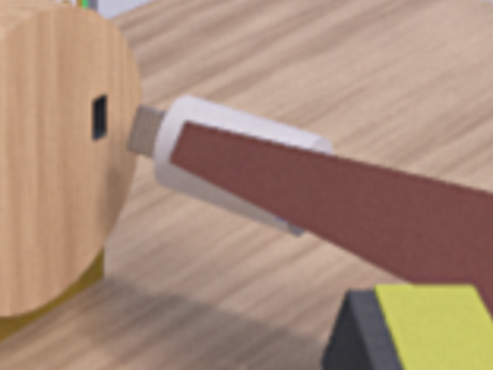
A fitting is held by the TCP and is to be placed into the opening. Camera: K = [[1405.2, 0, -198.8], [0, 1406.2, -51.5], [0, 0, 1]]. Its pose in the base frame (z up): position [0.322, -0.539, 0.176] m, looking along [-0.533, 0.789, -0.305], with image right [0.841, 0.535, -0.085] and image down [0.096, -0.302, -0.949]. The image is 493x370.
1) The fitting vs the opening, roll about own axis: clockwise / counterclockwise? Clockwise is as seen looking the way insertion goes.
Clockwise

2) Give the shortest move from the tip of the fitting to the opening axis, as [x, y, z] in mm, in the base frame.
[0.5, 1.5, -1.6]

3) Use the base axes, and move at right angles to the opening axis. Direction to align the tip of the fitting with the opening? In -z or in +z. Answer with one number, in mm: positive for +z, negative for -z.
-1.6

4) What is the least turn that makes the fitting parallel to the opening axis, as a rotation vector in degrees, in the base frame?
[0, 1, 1]

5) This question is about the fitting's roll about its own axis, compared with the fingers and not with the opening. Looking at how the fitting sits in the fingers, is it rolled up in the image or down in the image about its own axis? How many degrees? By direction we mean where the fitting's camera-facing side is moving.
Hard to tell from this view: probably between 14° up and 14° down. I'd look again from closer, or from another side.

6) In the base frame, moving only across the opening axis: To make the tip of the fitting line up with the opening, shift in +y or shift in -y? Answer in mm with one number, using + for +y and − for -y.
1.5

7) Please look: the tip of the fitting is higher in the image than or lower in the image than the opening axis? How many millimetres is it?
Higher, 0.5 mm

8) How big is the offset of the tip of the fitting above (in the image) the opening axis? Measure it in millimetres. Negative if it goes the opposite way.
0.5

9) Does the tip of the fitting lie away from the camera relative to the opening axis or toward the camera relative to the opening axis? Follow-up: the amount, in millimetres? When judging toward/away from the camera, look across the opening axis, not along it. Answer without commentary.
Toward, 2.1 mm

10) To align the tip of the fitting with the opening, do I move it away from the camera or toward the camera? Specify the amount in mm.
Away, 2.1 mm
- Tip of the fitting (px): (137, 128)
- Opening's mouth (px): (99, 117)
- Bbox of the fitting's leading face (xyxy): [124, 104, 149, 151]
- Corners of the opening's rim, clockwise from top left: (91, 99), (106, 92), (107, 135), (92, 143)
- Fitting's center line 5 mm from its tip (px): (157, 134)
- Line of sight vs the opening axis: 55°
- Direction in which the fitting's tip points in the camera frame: [-0.62, -0.18, 0.77]
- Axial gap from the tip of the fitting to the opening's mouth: 10.8 mm
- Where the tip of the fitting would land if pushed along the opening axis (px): (94, 113)
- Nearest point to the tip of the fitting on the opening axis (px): (142, 132)
